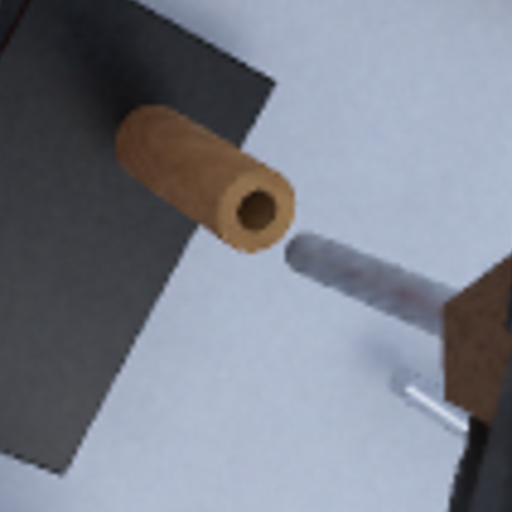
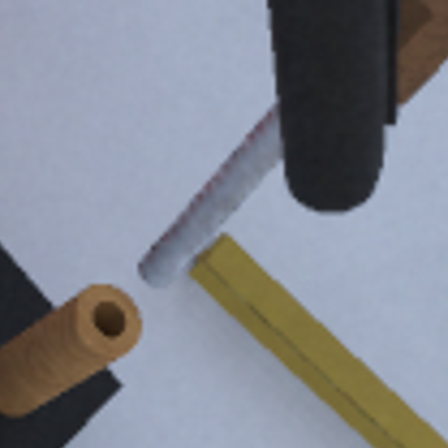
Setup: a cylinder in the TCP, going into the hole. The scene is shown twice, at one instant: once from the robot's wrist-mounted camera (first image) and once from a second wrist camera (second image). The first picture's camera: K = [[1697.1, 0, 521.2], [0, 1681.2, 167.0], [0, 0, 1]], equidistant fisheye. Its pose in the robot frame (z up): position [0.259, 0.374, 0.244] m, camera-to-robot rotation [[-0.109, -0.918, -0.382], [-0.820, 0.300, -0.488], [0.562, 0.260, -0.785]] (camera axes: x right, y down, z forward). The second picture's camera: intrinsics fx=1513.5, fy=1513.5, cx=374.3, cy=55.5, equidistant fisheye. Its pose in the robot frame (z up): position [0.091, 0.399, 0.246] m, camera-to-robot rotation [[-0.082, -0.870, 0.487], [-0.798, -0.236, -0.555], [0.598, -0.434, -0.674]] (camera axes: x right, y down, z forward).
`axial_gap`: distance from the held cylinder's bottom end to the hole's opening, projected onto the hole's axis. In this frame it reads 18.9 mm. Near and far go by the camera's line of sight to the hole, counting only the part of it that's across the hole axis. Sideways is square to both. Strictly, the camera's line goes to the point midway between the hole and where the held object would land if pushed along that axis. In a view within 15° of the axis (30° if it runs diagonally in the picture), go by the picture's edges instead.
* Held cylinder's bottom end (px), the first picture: [305, 252]
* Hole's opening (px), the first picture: [257, 211]
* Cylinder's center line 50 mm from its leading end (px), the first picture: [497, 333]
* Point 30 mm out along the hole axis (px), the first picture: [366, 280]
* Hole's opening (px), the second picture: [109, 319]
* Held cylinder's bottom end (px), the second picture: [154, 272]
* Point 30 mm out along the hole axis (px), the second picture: [208, 254]
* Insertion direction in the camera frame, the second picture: [-0.60, 0.43, 0.67]
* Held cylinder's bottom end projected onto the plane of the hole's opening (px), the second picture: [95, 311]
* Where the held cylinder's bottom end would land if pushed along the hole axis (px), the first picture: [240, 210]
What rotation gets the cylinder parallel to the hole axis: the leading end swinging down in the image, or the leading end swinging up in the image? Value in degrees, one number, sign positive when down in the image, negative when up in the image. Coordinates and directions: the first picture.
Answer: -4
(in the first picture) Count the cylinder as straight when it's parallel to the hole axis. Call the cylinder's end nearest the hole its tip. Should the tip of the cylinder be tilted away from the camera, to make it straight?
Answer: No
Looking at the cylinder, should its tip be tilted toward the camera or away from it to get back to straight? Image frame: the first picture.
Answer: toward
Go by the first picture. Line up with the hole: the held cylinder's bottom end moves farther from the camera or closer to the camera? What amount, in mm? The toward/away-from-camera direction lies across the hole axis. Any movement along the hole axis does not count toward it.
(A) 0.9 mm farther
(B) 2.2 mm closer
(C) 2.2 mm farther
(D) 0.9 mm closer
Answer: C
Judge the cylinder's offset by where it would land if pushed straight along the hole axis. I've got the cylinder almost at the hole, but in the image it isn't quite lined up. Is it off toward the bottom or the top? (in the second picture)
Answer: top
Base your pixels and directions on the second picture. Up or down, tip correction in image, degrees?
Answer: Up 10°
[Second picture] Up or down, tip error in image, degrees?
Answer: Down 10°
